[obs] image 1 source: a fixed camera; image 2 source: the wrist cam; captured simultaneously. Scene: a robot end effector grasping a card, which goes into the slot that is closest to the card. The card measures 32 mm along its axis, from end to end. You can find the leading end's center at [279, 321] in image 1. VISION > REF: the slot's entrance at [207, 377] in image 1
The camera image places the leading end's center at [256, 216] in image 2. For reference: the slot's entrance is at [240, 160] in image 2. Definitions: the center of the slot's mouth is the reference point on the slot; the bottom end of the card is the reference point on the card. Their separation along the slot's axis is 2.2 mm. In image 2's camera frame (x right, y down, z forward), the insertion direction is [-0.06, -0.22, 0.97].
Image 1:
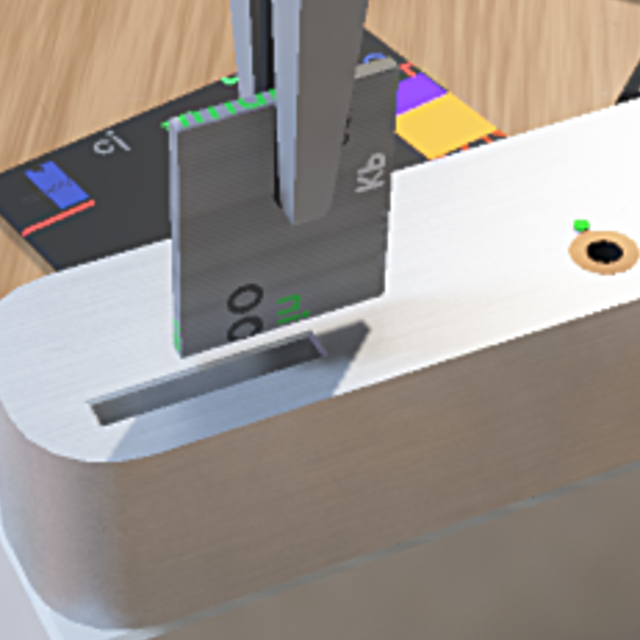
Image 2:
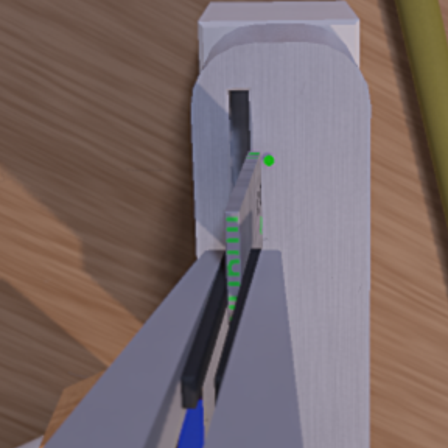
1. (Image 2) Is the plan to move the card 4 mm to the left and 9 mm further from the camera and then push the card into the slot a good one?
No. That move goes the wrong way. Tilt the card's rear end 5° to the right, pivoting on its leading end. Shift the card 4 mm to the left and 9 mm nearer to the camera. Then push it straight in.
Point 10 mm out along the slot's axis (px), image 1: [203, 306]
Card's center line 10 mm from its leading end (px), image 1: [281, 254]
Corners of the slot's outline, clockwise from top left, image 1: [89, 402], [308, 333], [323, 353], [102, 423]
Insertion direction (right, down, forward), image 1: [0.03, 0.74, 0.67]
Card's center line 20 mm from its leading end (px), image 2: [243, 259]
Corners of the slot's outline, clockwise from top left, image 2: [228, 90], [248, 90], [252, 228], [232, 228]
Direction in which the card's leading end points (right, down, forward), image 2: [0.02, -0.22, 0.97]
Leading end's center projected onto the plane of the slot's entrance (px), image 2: [256, 212]
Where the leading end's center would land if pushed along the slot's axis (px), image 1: [280, 336]

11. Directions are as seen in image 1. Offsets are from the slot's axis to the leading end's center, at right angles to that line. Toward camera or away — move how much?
6 mm toward the camera.

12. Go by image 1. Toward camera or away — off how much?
6 mm away from the camera.

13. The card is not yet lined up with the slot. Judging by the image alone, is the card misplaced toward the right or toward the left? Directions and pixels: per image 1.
Toward the right

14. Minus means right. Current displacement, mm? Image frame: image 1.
-8 mm
